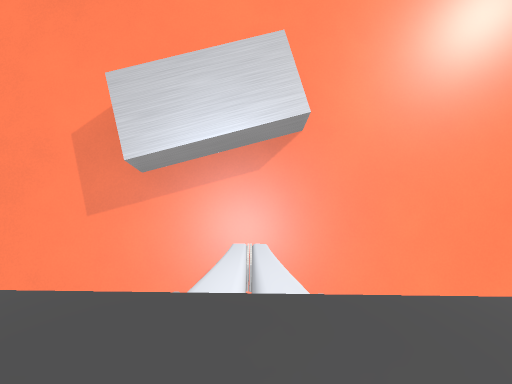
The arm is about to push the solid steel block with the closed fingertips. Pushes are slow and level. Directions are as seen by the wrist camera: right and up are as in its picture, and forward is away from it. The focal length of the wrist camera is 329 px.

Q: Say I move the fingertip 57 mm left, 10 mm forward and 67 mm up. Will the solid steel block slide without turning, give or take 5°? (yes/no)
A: no
